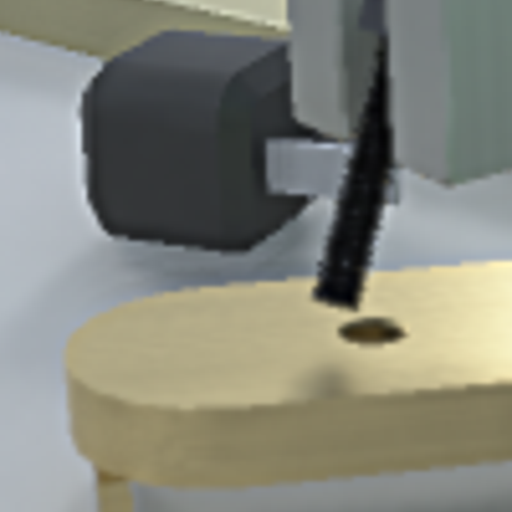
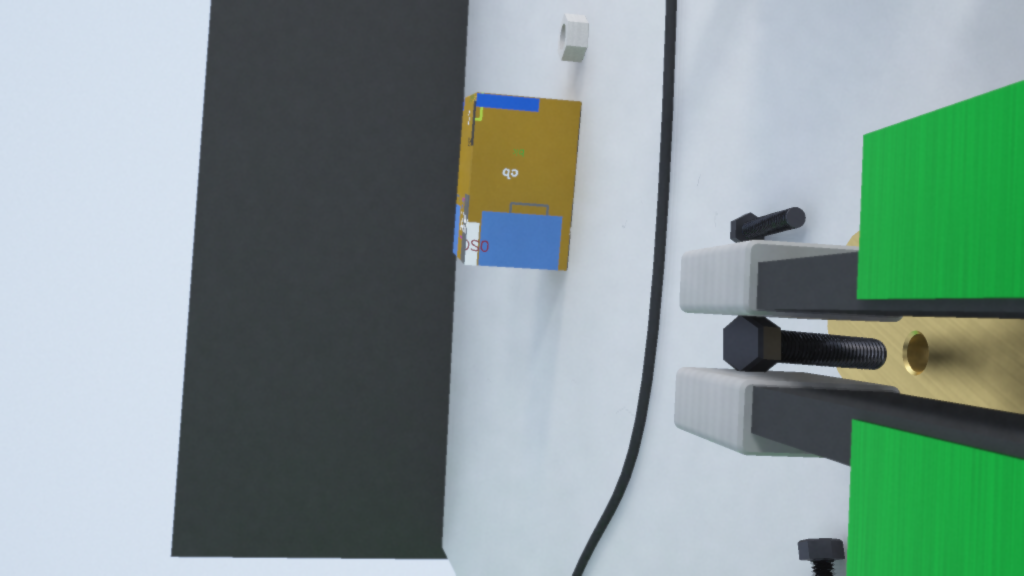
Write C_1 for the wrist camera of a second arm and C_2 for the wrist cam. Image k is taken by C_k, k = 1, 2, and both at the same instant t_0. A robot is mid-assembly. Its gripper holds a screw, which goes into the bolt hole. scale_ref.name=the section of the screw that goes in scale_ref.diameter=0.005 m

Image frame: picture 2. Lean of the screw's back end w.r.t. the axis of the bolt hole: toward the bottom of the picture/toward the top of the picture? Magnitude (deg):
1° up

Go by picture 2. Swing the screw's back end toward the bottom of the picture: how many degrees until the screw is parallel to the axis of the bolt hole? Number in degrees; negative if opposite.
1

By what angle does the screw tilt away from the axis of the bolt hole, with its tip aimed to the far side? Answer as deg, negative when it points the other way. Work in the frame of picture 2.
21

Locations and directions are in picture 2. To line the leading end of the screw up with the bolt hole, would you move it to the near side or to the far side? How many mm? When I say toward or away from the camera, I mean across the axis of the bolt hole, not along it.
4.6 mm to the near side

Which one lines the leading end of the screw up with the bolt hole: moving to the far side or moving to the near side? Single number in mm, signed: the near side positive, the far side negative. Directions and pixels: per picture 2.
4.6
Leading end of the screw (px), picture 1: [334, 304]
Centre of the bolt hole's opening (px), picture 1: [374, 331]
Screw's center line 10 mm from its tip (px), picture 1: [362, 198]
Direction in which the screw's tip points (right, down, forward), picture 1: [-0.25, 0.97, 0.04]
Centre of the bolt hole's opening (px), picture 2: [915, 352]
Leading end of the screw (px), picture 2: [874, 354]
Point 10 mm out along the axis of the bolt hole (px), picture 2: [854, 350]
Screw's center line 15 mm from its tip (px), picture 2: [808, 348]
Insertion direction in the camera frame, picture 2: [0.99, 0.06, 0.16]
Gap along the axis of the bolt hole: 4.0 mm
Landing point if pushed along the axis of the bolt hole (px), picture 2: [898, 355]
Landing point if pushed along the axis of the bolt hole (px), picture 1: [336, 344]

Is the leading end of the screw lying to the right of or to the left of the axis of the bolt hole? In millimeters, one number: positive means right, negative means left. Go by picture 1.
-3.5

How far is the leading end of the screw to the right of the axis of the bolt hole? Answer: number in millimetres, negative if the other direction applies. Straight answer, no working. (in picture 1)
-3.5
